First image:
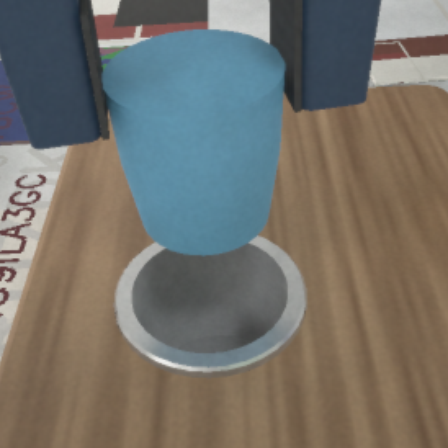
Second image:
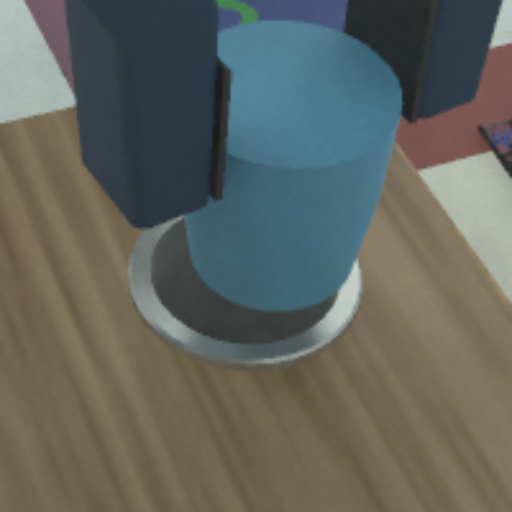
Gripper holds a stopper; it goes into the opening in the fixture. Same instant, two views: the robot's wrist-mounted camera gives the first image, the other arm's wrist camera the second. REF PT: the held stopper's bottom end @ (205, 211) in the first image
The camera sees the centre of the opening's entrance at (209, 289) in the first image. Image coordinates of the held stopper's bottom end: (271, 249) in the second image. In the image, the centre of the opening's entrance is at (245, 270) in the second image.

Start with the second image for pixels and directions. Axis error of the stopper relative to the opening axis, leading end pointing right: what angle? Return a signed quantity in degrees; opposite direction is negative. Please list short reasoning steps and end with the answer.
Leading end at (271, 249)
20 mm back along its center line: (284, 124)
If it were straight, that would be at (283, 124)
The difference has a component of 1.0 px right
At about 9.07 px/mm, that's 1.0 / 9.07 = 0.1 mm
Its tail end leans asin(0.1 / 20) = 0° that way
Answer: 0

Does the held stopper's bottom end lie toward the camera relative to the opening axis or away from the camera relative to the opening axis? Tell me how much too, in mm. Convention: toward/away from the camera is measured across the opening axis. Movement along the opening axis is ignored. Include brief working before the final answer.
The second image: leading end at (271, 249), opening at (245, 270)
The first image: leading end at (205, 211), opening at (209, 289)
Let g be the gap along the axis, d the offset away from the second image's camera, and s the offset to the right in the second image
s ≈ 3.0 mm
In the second image it looks 2.8 mm out along the axis: 0.68 g + 0.73 d - 0.01 s = 2.8
In the first image it looks 11.8 mm out along the axis: 0.69 g - 0.62 d + 0.37 s = 11.8
Solving: g = 10.3 mm, d = -5.7 mm
Answer: 5.7 mm toward
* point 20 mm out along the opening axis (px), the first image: (200, 187)
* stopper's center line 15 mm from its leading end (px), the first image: (198, 130)
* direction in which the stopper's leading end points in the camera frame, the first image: [0.08, 0.83, 0.55]
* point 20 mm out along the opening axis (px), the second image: (254, 155)
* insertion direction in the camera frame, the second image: [-0.02, 0.74, 0.67]
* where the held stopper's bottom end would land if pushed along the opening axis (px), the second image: (266, 306)
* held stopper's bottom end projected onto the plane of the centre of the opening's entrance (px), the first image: (209, 259)

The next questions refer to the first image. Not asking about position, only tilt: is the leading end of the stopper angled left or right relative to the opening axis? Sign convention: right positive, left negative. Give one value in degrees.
0
